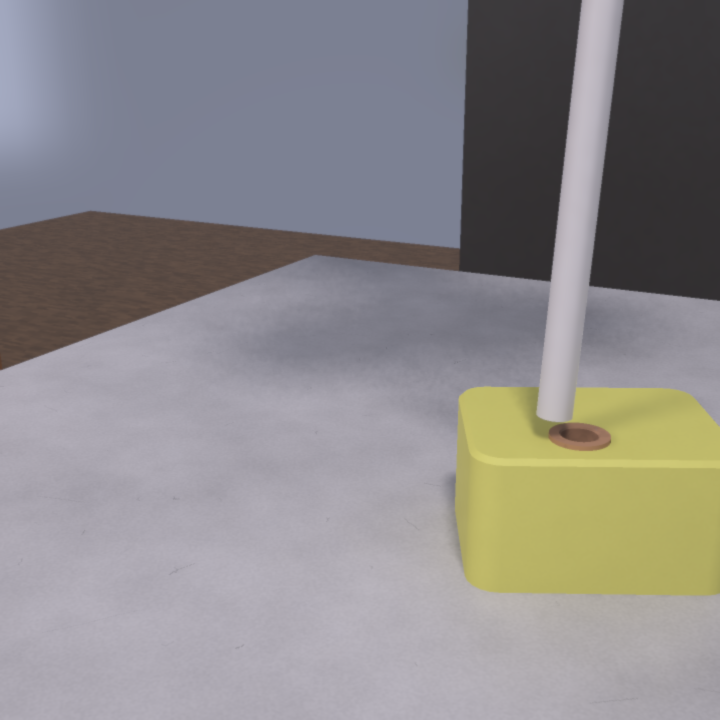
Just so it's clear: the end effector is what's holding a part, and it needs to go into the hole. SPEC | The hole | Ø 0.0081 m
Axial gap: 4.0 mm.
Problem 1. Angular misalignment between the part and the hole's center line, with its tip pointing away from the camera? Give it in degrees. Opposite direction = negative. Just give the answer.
-2.2
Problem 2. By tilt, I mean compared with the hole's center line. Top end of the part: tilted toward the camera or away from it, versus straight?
Away
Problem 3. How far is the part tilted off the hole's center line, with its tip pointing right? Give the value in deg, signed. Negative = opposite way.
-2.4
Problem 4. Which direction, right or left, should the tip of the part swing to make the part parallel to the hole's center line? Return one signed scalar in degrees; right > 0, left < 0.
+2.4
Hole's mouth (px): (579, 434)
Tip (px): (554, 415)
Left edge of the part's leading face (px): (536, 413)
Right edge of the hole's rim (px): (598, 435)
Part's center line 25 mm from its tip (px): (567, 302)
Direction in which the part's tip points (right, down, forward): [-0.05, 0.96, 0.29]
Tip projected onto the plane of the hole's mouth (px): (553, 432)
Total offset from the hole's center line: 5.6 mm
